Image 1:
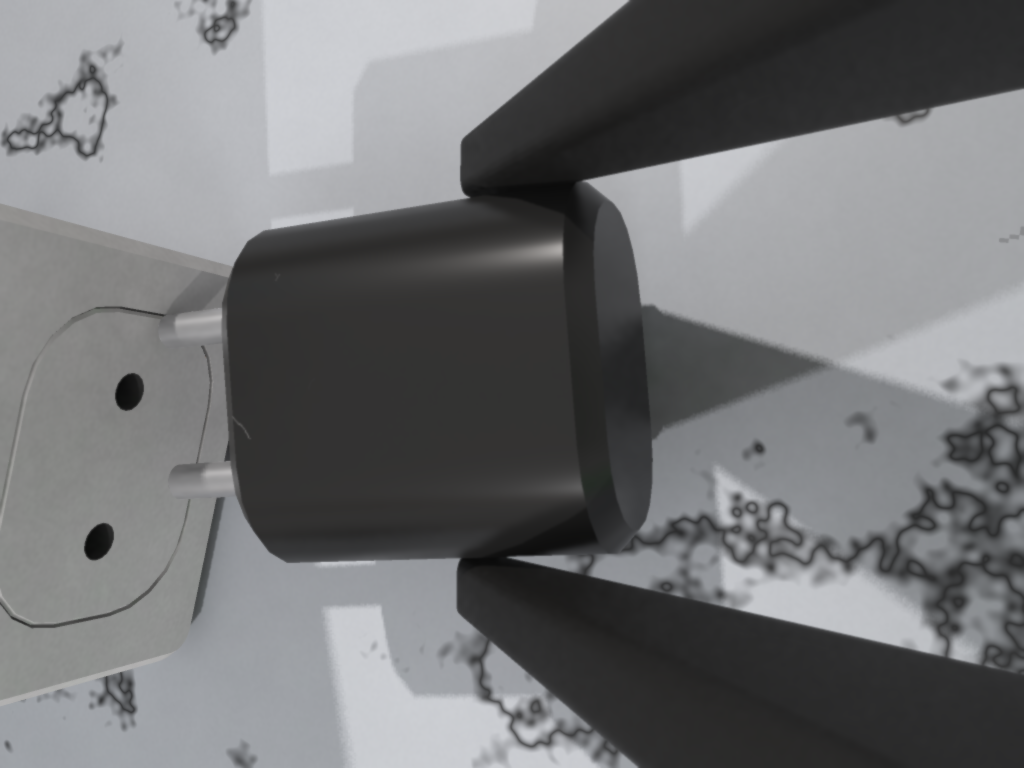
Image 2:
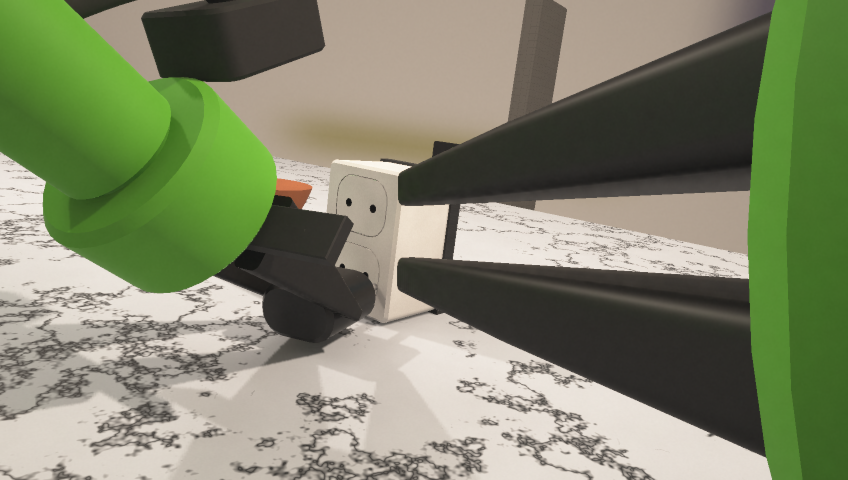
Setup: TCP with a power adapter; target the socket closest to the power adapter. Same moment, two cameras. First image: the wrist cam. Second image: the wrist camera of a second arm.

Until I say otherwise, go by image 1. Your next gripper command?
Tilt the power adapter's back end 16.4° toward the bottom of the picture, pivoting on its tip. Turn it 3.1° clockwise, as seen from its back end. Move the power adapter 9 mm toward the bottom of the picture and 3 mm to the near side. Then slide it straight in.
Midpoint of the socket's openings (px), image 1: [114, 466]
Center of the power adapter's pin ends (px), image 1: [171, 407]
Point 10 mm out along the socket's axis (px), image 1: [177, 485]
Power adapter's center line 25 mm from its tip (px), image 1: [346, 390]
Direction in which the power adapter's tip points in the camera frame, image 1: [-0.94, 0.08, 0.33]
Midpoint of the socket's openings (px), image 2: [353, 271]
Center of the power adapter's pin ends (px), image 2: [359, 283]
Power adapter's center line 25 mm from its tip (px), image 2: [334, 295]
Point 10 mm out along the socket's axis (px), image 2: [340, 273]
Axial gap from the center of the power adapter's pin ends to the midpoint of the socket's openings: 3 mm
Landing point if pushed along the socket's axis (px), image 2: [363, 282]
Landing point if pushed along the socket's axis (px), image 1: [151, 401]

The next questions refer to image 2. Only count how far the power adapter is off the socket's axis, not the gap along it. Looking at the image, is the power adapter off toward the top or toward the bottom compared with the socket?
It's off toward the bottom of the image.

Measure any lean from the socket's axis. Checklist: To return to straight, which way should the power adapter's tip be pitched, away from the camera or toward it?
The tip should be pitched 14.6° toward the camera.

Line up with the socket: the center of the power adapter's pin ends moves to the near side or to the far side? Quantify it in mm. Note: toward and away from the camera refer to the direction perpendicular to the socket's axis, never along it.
6 mm to the far side

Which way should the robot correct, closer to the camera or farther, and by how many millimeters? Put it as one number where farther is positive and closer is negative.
+6 mm
